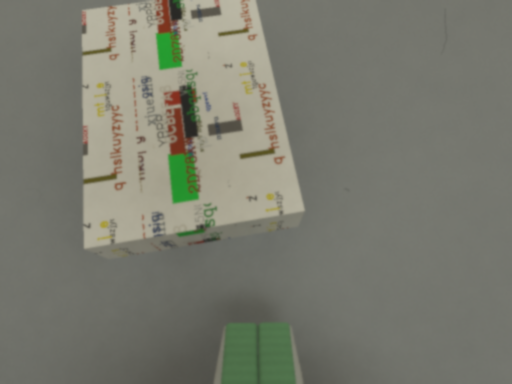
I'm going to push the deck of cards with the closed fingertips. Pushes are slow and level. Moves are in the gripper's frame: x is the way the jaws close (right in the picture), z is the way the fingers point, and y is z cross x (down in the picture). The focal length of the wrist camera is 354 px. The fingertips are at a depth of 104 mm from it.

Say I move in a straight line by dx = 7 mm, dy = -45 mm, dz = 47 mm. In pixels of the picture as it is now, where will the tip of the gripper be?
[275, 147]

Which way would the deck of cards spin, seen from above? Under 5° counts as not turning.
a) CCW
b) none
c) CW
a

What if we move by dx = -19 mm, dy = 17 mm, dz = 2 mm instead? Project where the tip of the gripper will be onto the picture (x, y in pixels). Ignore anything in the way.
[199, 380]

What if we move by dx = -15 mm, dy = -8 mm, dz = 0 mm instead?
[204, 327]

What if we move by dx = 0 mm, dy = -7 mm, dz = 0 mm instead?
[257, 328]
